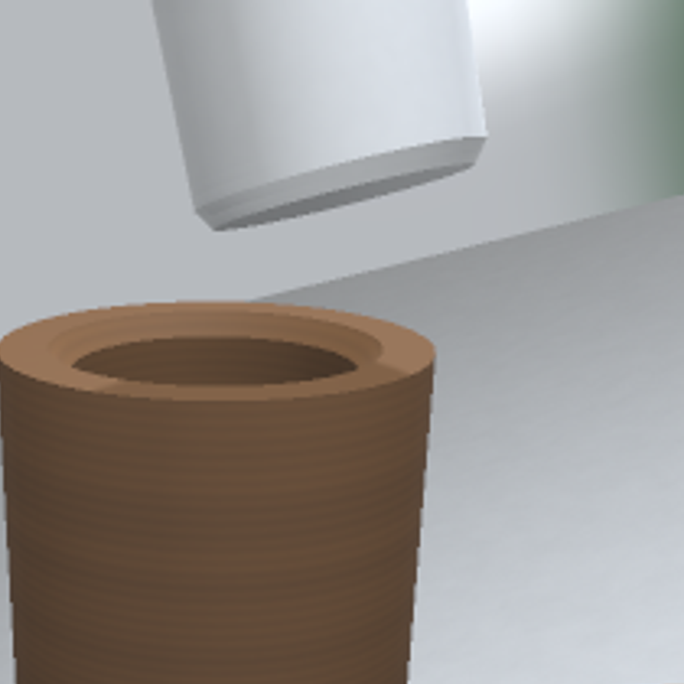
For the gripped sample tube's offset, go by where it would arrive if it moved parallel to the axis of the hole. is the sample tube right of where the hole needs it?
yes
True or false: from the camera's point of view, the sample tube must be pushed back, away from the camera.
True
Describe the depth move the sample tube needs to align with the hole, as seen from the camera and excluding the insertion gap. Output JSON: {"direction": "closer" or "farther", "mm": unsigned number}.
{"direction": "farther", "mm": 1.7}
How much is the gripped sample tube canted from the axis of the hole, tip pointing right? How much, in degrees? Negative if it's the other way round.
14
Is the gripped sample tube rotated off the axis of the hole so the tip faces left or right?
Right
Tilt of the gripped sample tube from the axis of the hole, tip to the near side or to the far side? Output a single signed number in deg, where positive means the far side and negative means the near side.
-11
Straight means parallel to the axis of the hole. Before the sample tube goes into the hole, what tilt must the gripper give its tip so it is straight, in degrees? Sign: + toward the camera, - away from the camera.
-11°
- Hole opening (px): (215, 345)
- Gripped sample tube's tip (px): (342, 198)
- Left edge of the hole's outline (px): (71, 342)
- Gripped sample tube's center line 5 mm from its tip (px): (322, 88)
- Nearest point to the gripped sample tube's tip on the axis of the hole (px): (217, 192)
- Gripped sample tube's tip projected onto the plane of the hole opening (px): (334, 354)
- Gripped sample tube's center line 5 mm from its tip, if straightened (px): (348, 84)
